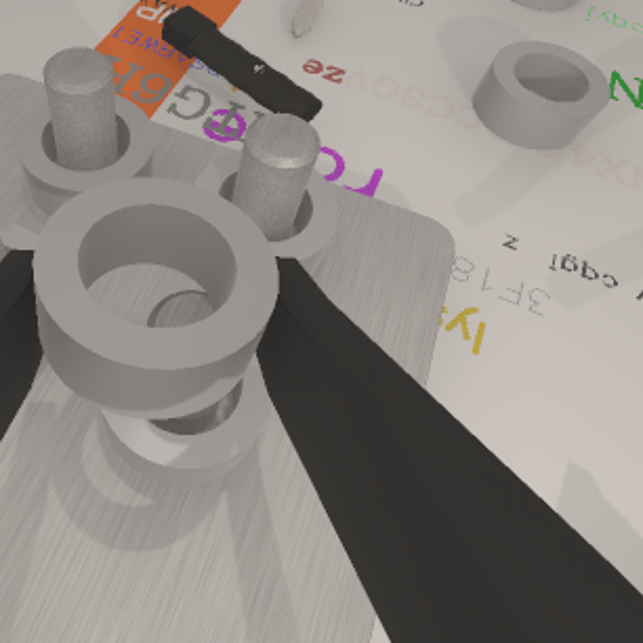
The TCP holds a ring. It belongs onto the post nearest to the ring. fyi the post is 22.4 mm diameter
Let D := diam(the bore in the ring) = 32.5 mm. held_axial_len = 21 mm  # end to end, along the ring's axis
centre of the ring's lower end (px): [148, 318]
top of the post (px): [193, 327]
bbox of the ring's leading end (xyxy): [39, 238, 255, 419]
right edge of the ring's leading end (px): [255, 332]
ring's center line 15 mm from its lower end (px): [155, 278]
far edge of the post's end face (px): [195, 293]
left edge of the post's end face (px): [154, 323]
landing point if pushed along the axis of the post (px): [148, 325]

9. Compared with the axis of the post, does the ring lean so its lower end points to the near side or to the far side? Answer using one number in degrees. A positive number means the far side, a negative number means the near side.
-8

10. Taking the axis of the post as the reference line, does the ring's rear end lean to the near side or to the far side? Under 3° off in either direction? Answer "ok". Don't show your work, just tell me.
far side

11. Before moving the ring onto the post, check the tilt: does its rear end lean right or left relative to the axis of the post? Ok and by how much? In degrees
right, 4°

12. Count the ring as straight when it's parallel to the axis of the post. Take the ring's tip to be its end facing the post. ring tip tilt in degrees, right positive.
-4

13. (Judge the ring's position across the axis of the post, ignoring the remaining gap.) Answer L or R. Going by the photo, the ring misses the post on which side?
L

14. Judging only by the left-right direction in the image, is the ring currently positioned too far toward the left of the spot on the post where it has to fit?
Yes

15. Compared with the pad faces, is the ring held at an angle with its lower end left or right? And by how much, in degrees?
left, 5°
